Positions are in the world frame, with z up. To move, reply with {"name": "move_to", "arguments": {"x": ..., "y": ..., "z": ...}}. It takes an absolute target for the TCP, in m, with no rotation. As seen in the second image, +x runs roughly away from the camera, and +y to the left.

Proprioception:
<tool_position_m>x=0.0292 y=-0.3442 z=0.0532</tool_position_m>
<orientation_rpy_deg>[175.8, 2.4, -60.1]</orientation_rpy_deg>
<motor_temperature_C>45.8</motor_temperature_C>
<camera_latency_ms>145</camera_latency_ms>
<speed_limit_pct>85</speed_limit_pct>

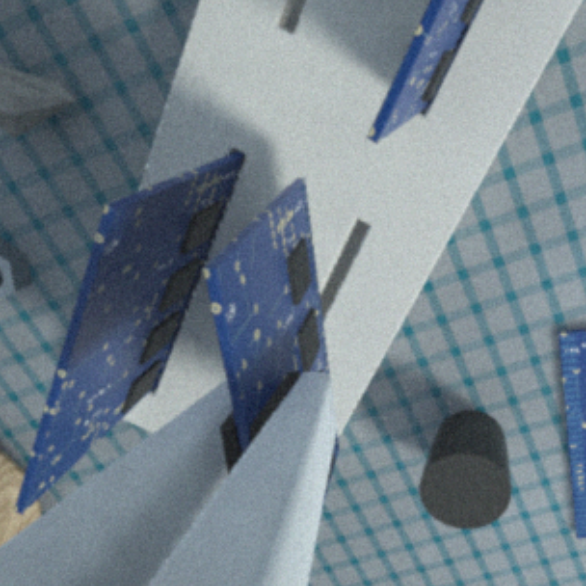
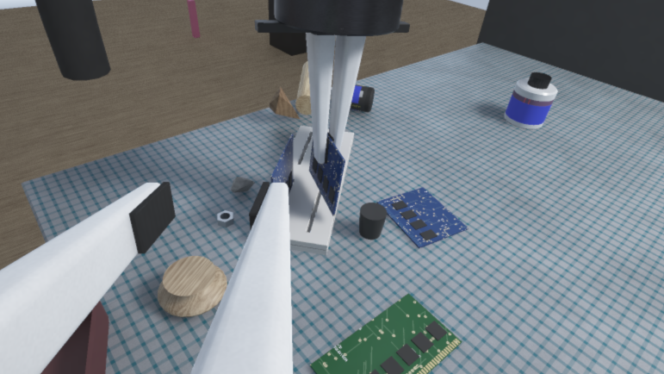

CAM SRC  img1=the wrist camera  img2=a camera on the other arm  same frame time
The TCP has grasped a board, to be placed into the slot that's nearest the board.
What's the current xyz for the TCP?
x=0.0292 y=-0.3442 z=0.0532

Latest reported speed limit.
85%

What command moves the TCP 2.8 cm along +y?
{"name": "move_to", "arguments": {"x": 0.0292, "y": -0.3162, "z": 0.0532}}
